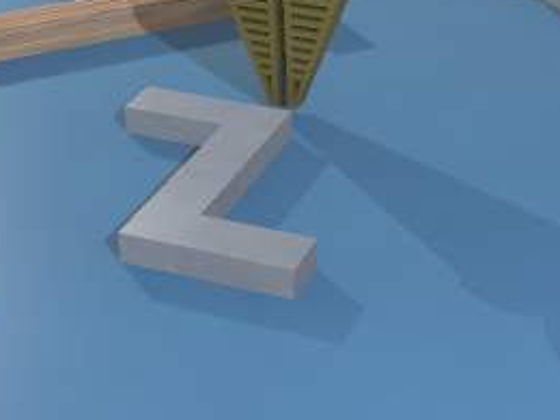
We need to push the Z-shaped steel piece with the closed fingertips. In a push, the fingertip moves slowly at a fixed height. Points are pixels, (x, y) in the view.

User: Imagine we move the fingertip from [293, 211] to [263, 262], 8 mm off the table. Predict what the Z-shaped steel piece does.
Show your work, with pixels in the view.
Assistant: In the view, it goes mostly down.
The center of mass is at [212, 180].
The push's line passes right of the center of mass.
Pushing down, right of the center of mass, turns it clockwise.
Answer: It slides, and turns clockwise by about 5° (seen from above).
